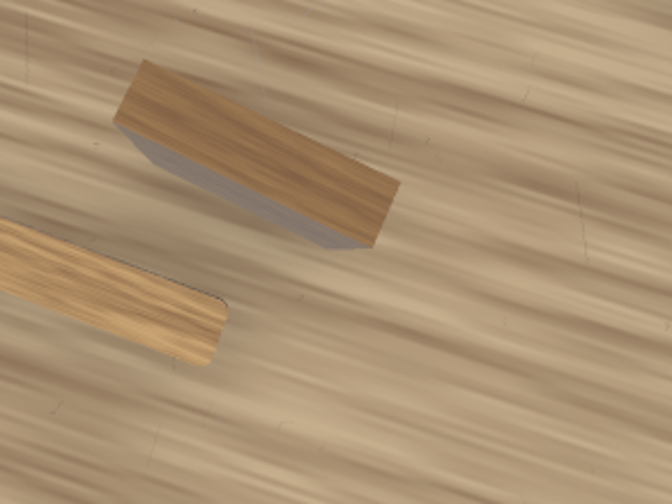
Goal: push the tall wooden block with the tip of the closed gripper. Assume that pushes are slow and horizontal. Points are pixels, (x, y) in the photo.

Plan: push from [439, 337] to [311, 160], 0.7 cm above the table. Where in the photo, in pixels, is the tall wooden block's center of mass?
[252, 171]

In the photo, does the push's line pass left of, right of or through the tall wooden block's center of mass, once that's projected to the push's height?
Right of it

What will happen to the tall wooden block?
It slides, and turns counterclockwise by about 25° (seen from above).
